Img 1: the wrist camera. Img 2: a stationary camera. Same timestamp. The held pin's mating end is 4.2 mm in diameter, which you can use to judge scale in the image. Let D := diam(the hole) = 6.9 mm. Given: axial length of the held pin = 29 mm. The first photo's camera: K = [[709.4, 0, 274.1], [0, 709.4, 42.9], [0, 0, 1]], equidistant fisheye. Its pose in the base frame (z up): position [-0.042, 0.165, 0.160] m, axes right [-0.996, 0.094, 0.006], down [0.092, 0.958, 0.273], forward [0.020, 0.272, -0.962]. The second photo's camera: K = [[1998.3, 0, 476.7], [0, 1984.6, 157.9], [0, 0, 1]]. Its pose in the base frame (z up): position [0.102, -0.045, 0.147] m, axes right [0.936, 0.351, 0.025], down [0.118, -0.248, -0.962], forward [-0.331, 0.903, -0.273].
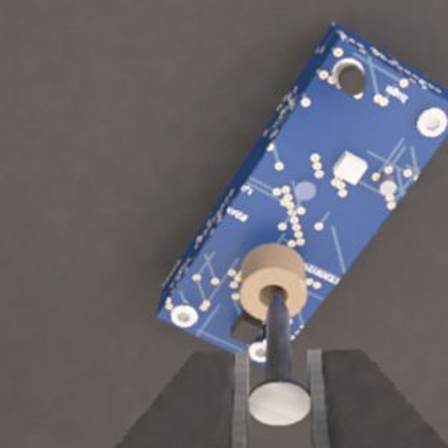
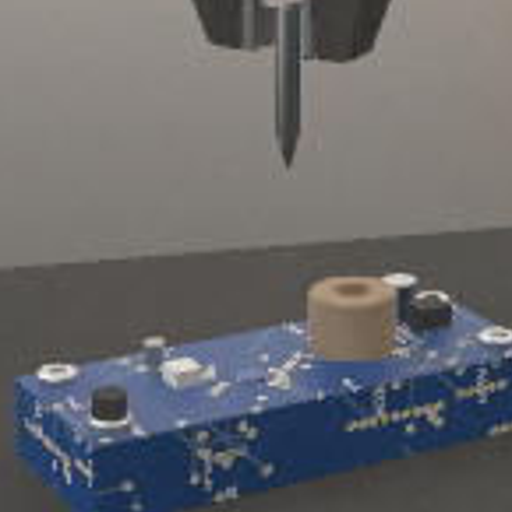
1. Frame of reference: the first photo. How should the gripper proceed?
Move the held pin 21.3 mm to the far side. Then slide it straight in.
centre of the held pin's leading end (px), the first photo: (277, 292)
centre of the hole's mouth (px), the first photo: (273, 296)
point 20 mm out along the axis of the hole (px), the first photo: (273, 352)
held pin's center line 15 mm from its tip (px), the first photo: (278, 345)
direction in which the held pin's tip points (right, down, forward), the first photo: [-0.01, -0.27, 0.96]
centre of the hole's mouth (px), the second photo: (353, 289)
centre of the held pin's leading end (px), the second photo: (288, 168)
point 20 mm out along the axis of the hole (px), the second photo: (354, 183)
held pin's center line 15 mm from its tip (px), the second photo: (287, 80)
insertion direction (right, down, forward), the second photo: [-0.02, 0.96, 0.27]
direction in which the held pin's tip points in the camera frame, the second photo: [-0.02, 0.96, 0.27]
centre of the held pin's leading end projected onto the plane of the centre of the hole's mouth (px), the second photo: (288, 325)
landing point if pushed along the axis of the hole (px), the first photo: (276, 217)
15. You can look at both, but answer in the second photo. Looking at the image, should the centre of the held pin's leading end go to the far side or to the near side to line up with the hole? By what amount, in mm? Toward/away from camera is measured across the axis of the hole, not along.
18.0 mm to the far side
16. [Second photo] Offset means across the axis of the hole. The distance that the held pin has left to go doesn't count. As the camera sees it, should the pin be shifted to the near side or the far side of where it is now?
the far side
